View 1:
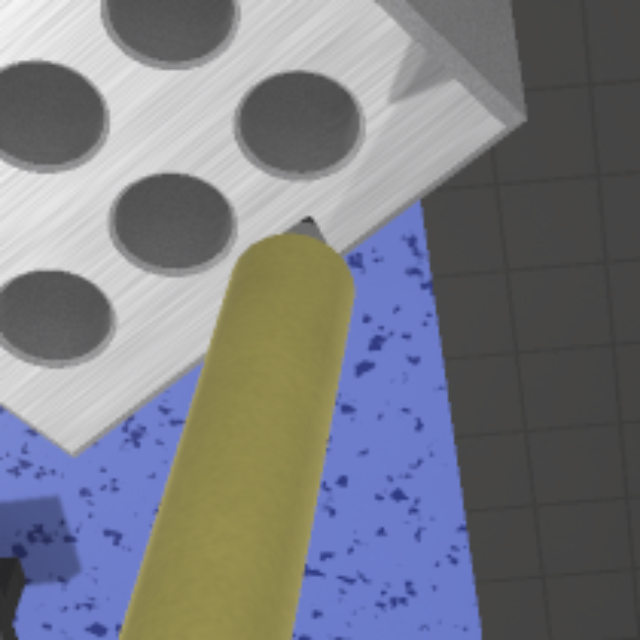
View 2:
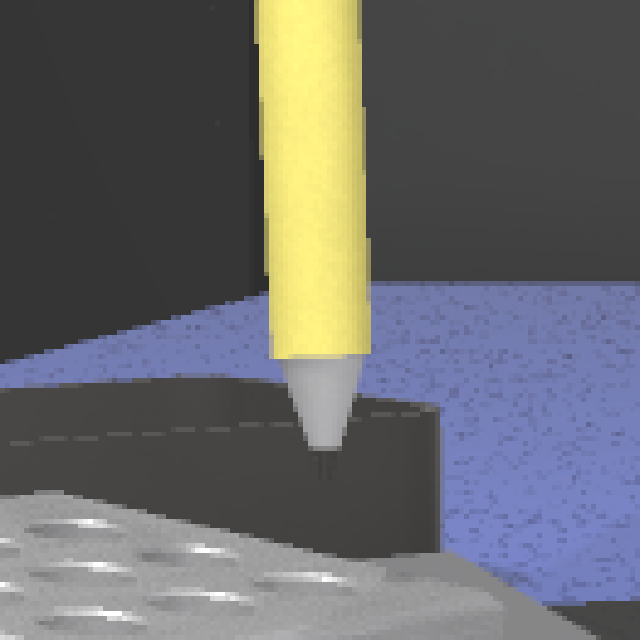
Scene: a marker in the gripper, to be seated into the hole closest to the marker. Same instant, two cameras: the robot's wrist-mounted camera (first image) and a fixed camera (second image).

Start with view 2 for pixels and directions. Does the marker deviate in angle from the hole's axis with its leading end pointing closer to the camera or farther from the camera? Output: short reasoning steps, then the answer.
If it were straight, the marker would be seen about 80° from end-on
It's seen about 88° from end-on
Its back end leans 88 - 80 = 8° farther from the camera, so its leading end points closer to the camera
So: closer
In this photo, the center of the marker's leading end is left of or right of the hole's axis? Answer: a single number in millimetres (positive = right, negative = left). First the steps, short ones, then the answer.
Leading end at [326, 479], hole at [306, 584]
Gap along the axis ≈ 12.5 mm
Pushed straight in, it lands at [318, 590]
Its miss has a component of 12.7 px right
Scale that way ≈ 8.87 px/mm
Offset = 12.7 / 8.87 = 1.4 mm
So: 1.4
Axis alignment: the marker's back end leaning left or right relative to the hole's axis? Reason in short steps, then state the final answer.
Leading end at [326, 479]
30 mm back along its center line: [315, 204]
If it were straight, that would be at [346, 206]
The difference has a component of 30.8 px left
At about 9.14 px/mm, that's 30.8 / 9.14 = 3.4 mm
Its back end leans asin(3.4 / 30) = 7° that way, so its leading end points right
So: left
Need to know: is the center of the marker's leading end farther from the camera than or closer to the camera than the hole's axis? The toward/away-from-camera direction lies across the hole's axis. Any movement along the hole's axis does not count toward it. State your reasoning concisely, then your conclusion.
View 2: leading end at [326, 479], hole at [306, 584]
View 1: leading end at [308, 221], hole at [299, 126]
Let g be the gap along the axis, d the offset away from view 2's camera, and s the offset to the right in view 2
s ≈ 1.4 mm
In view 2 it looks 11.7 mm out along the axis: 0.98 g + 0.2 d = 11.7
In view 1 it looks 9.1 mm out along the axis: 0.54 g - 0.84 d + 0.08 s = 9.1
Solving: g = 12.5 mm, d = -2.7 mm
So: closer
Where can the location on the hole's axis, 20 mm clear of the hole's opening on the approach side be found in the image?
[318, 407]
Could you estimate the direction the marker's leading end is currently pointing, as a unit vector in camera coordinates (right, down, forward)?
[0.04, 0.97, 0.22]
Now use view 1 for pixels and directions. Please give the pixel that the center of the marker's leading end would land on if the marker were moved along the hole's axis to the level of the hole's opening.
[310, 150]
